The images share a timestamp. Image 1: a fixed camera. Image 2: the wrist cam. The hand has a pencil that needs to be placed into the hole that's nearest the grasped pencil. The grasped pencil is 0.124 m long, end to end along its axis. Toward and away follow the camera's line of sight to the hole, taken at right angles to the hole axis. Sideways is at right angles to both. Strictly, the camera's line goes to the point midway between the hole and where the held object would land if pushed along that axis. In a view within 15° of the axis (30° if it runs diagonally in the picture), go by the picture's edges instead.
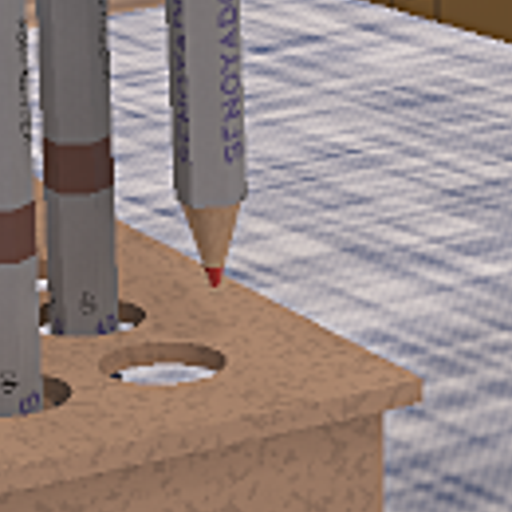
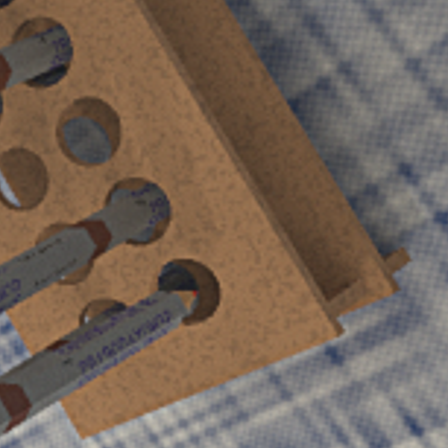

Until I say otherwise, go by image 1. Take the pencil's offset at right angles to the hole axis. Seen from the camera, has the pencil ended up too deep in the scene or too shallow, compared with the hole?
Too deep
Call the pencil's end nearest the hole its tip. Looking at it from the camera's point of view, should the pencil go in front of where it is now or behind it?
front
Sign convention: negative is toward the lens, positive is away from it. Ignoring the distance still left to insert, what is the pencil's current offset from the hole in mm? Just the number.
3
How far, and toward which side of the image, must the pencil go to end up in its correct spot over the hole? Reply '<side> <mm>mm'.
left 6mm
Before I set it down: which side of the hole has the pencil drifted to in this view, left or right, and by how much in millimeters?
Right, 6 millimeters
